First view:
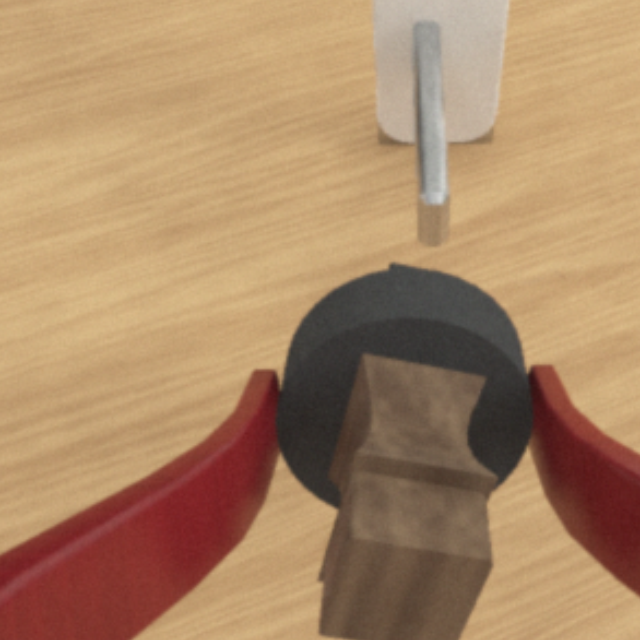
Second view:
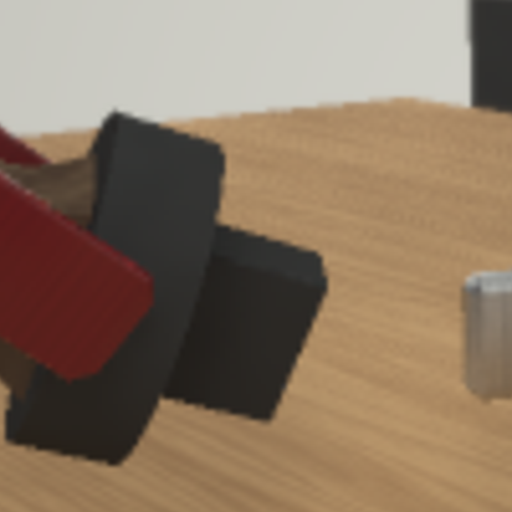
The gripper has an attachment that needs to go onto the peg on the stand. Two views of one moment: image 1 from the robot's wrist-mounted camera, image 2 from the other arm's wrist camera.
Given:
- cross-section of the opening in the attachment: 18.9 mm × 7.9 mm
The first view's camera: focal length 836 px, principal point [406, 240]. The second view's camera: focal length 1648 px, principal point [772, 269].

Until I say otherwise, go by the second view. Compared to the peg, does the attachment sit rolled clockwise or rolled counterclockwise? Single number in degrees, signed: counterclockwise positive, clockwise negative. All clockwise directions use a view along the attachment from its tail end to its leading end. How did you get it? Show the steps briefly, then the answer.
Across its leading end, its midline runs from [267, 405] to [325, 268]
Matched to the peg, that would run from [269, 413] to [322, 262]
So it's rolled about 14° clockwise
So: -14

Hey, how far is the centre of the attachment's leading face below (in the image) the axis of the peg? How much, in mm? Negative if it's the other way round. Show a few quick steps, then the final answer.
Leading end at [296, 338], peg at [466, 339]
Gap along the axis ≈ 21.3 mm
Pushed straight on, it lands at [453, 321]
Its miss has a component of 18.6 px up in the image
Scale that way ≈ 7.29 px/mm
Offset = 18.6 / 7.29 = 2.6 mm
So: -2.6

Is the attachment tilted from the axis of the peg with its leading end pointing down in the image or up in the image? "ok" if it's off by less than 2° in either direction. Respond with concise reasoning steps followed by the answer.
Leading end at [296, 338]
10 mm back along its center line: [221, 318]
If it were straight, that would be at [217, 346]
The difference has a component of 27.4 px up in the image
At about 7.67 px/mm, that's 27.4 / 7.67 = 3.6 mm
Its tail end leans asin(3.6 / 10) = 21° that way, so its leading end points down in the image
So: down

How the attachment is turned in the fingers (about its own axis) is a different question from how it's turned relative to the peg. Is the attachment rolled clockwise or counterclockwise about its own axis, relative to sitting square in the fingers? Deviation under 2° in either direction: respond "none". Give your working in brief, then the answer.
Across its leading end, its midline runs from [267, 405] to [325, 268]
Square in the fingers, that would run from [269, 413] to [322, 261]
So it's rolled about 14° clockwise
So: clockwise

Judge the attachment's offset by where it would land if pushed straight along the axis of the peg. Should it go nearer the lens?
Yes

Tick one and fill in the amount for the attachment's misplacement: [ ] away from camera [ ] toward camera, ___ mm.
Away from camera, 5.8 mm
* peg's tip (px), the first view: [433, 225]
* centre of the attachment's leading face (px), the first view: [404, 313]
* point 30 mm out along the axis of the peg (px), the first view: [439, 355]
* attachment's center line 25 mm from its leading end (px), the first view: [404, 405]
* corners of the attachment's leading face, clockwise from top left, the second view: [321, 251], [330, 286], [270, 426], [264, 386]
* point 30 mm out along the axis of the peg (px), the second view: [236, 364]
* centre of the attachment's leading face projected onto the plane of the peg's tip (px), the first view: [403, 223]
